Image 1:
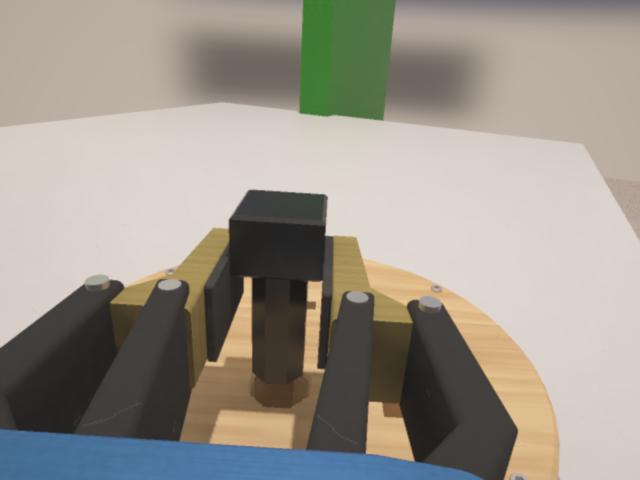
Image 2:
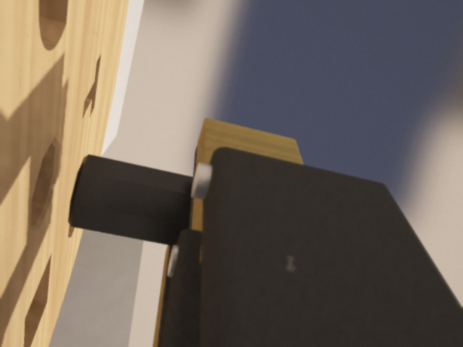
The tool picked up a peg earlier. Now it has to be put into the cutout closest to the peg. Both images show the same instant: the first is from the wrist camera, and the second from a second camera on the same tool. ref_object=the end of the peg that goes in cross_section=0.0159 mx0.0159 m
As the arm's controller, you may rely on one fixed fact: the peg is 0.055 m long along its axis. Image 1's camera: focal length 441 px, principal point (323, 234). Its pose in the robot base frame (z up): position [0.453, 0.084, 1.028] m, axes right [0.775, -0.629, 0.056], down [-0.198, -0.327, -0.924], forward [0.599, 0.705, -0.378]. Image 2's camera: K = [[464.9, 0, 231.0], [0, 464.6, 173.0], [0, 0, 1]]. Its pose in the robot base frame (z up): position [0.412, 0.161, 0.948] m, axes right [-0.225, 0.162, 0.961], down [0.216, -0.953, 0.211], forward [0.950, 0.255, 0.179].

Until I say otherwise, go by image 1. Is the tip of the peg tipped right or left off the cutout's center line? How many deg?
0.2° left
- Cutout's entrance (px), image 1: (279, 384)
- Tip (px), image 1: (278, 369)
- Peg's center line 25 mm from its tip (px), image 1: (280, 300)
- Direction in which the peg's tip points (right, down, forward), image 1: [-0.06, 0.92, 0.38]
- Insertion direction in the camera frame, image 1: [-0.06, 0.92, 0.38]
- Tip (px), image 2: (77, 190)
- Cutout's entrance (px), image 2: (46, 184)
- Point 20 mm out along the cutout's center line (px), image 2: (137, 203)
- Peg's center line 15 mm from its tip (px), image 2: (145, 204)
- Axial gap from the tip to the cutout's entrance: 6.7 mm
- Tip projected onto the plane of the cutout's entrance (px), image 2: (45, 184)
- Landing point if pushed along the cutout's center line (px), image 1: (278, 385)
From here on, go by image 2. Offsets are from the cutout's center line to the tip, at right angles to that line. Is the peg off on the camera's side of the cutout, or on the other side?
the camera's side
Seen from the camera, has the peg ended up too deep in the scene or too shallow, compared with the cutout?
Too shallow
